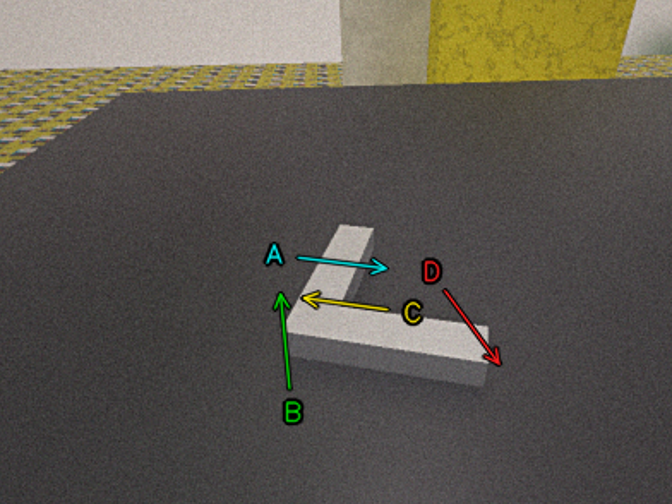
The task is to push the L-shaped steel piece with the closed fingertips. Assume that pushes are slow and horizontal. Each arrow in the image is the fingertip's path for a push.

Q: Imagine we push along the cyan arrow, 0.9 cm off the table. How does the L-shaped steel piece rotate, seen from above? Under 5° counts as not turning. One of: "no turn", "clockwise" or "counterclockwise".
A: clockwise
